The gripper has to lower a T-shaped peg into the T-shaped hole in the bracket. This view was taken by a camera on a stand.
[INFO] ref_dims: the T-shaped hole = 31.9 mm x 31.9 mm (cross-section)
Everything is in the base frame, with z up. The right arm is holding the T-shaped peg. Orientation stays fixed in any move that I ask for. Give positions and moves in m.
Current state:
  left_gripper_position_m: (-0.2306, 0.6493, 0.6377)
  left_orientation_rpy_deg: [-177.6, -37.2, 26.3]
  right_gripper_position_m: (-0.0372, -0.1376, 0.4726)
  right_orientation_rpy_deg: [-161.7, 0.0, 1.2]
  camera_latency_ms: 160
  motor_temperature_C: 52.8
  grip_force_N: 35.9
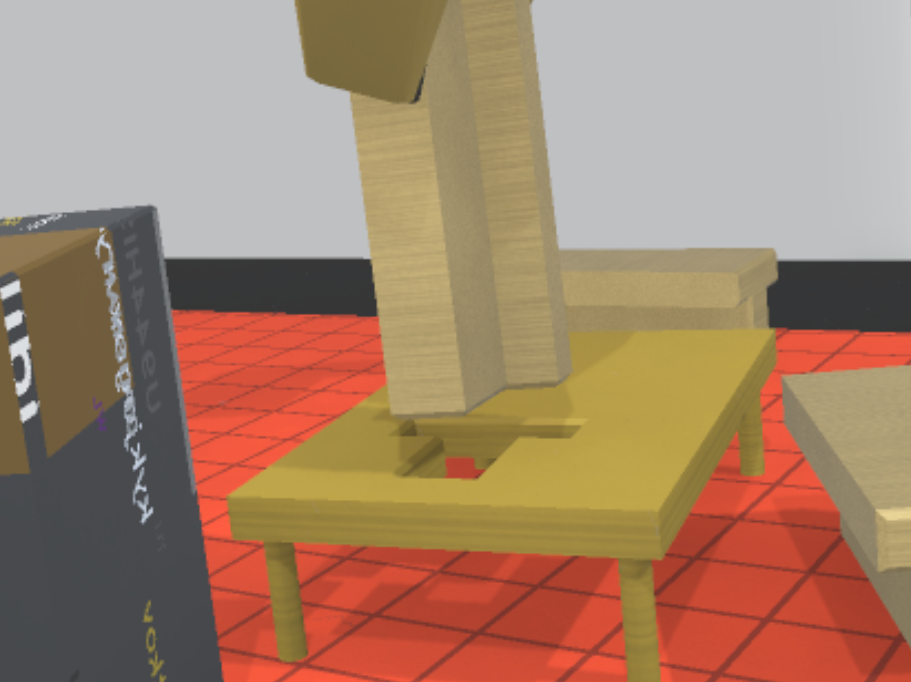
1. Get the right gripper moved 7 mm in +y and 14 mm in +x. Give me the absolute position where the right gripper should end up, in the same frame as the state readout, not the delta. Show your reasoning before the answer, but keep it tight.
Now at (-0.0372, -0.1376, 0.4726)
Move by (0.0140, 0.0070, 0.0000)
x: -0.0372 + 0.0140 = -0.0232
y: -0.1376 + 0.0070 = -0.1306
z: 0.4726 + 0.0000 = 0.4726
=> (-0.0232, -0.1306, 0.4726)
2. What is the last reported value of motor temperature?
52.8 C
